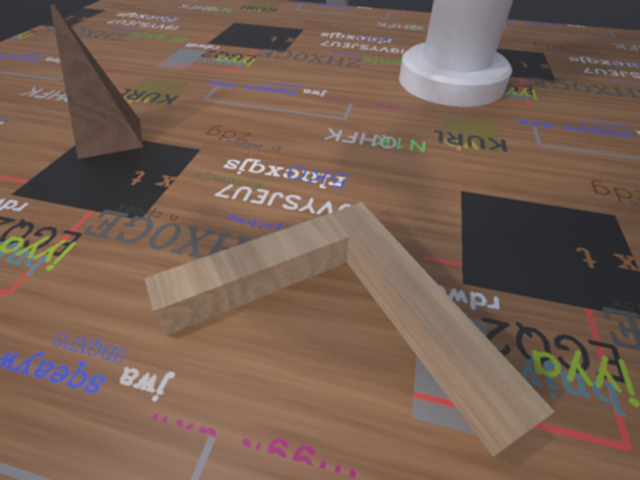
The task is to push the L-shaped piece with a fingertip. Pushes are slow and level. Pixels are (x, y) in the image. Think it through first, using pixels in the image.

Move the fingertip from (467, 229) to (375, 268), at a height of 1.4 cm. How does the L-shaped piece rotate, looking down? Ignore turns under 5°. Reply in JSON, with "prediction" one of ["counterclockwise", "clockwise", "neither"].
Center of mass: (342, 288)
The line of the push goes through the center of mass.
That leaves almost no lever to turn it.
Answer: {"prediction": "neither"}
